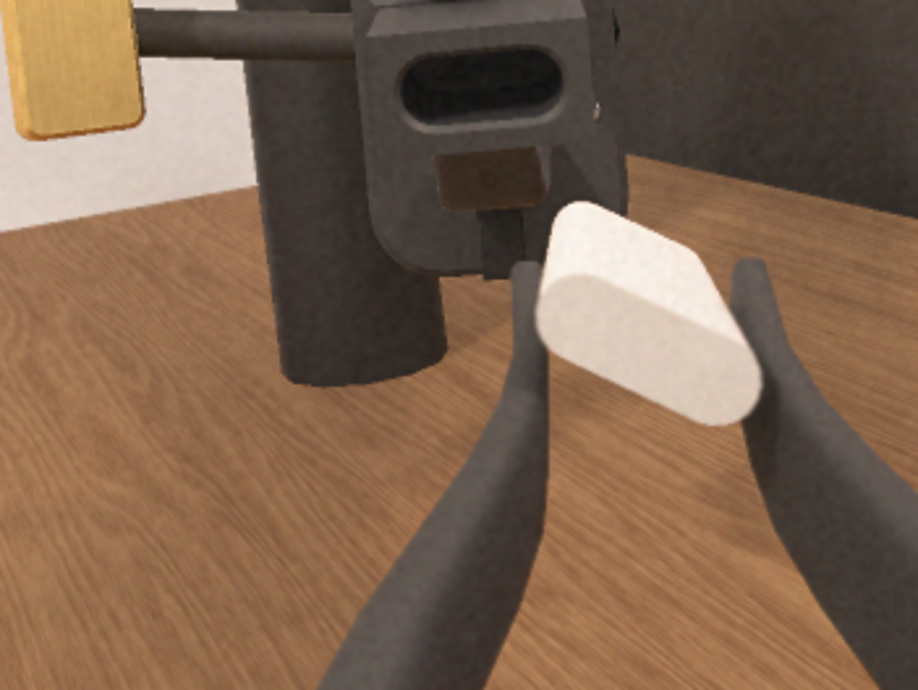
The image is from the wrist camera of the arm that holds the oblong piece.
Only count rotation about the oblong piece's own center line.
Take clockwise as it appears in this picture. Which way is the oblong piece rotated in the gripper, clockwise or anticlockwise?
clockwise

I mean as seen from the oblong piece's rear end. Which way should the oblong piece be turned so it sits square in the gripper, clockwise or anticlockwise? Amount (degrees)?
anticlockwise, 26°
